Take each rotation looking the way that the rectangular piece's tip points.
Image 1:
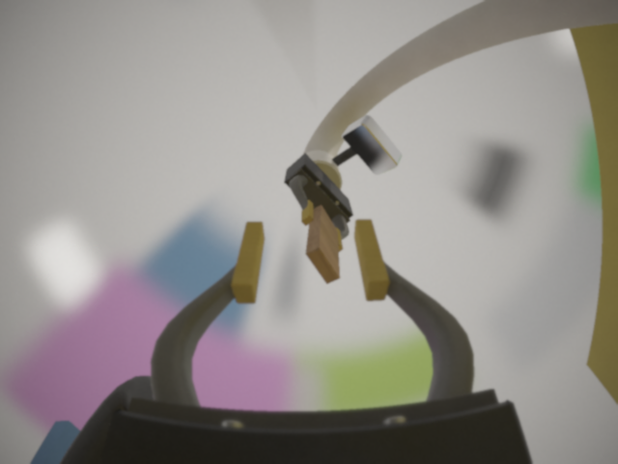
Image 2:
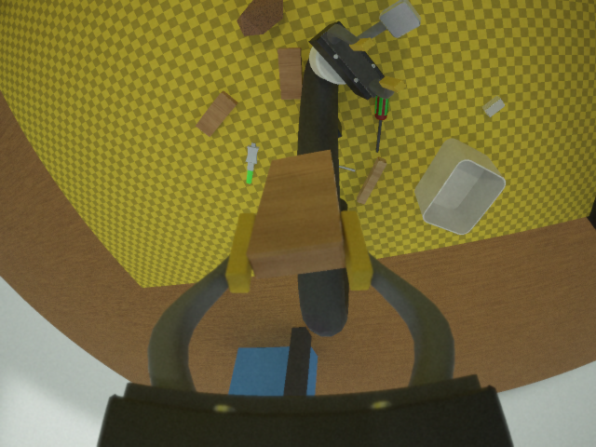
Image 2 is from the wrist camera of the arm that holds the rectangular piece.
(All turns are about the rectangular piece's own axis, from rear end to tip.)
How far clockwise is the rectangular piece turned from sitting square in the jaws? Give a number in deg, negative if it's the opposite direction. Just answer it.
-12
